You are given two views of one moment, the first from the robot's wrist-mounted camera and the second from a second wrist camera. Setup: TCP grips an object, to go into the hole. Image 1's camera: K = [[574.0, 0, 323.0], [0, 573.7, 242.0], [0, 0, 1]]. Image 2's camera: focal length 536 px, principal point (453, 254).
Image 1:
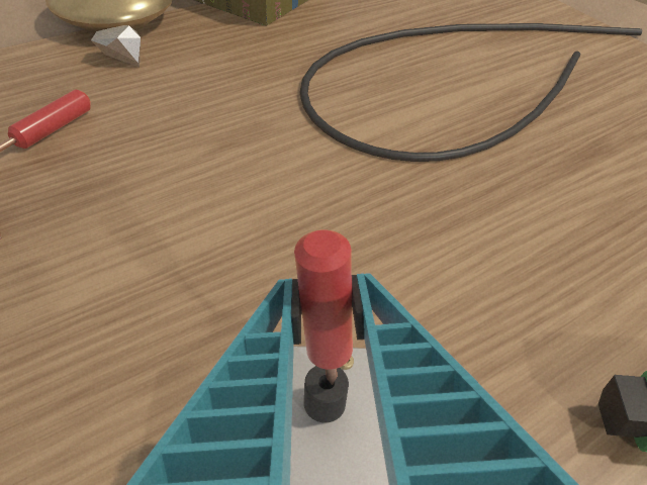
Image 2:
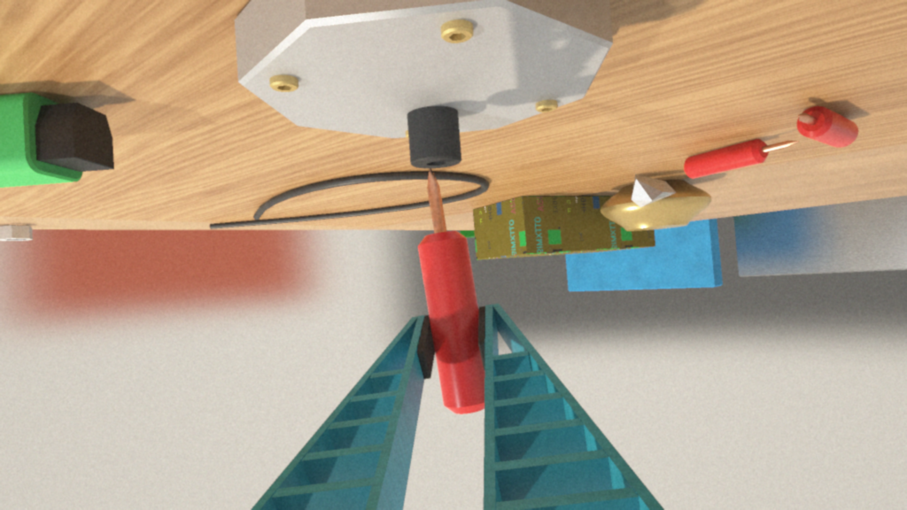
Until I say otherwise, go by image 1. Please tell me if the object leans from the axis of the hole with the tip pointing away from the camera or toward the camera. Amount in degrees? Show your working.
Tip at (332, 384)
50 mm back along its center line: (323, 262)
If it were straight, that would be at (345, 260)
The difference has a component of 4.2 px toward the camera
At about 3.63 px/mm, that's 4.2 / 3.63 = 1.2 mm
Its back end leans asin(1.2 / 50) = 1° that way, so its tip points away from the camera
Answer: Away, 1°

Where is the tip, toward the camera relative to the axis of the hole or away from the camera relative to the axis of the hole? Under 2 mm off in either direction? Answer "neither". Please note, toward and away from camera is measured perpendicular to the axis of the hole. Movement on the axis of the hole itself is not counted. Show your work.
Image 1: tip at (332, 384), hole at (326, 382)
Image 2: tip at (430, 168), hole at (436, 163)
Let g be the gap along the axis, d the offset away from image 1's camera, and s the offset to the right in image 1
s ≈ 1.5 mm
In image 1 it looks -0.4 mm out along the axis: 0.5 g + 0.87 d - 0.01 s = -0.4
In image 2 it looks 1.0 mm out along the axis: 0.98 g + 0.2 d = 1.0
Solving: g = 1.3 mm, d = -1.2 mm
Answer: neither
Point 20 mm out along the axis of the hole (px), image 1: (330, 340)
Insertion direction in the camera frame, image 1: [-0.04, 0.69, 0.72]
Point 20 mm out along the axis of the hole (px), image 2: (442, 248)
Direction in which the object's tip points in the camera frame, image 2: [-0.16, -0.99, 0.05]
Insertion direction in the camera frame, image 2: [-0.07, -1.00, 0.03]
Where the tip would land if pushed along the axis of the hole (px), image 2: (429, 163)
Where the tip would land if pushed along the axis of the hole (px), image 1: (331, 386)

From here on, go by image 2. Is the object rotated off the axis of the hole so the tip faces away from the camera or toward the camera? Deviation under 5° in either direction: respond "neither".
neither

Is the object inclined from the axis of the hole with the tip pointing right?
No

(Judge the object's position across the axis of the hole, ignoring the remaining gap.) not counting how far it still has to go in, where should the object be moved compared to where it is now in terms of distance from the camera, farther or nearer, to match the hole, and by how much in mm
farther, 1.1 mm
